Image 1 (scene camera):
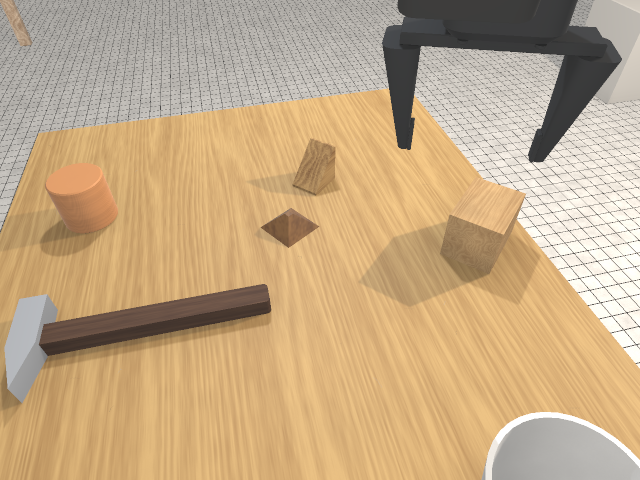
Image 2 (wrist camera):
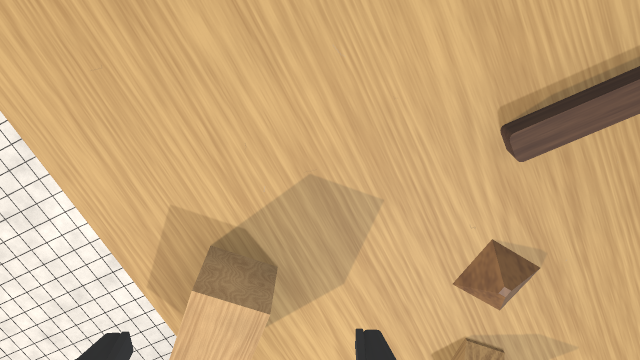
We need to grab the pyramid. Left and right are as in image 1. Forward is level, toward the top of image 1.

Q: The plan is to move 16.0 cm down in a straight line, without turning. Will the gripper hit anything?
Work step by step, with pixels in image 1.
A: Path of the gripper's tip: [468, 152] to [427, 318]
Height above the table: 17.9 cm to 1.8 cm
Nothing is in the way.
Answer: No
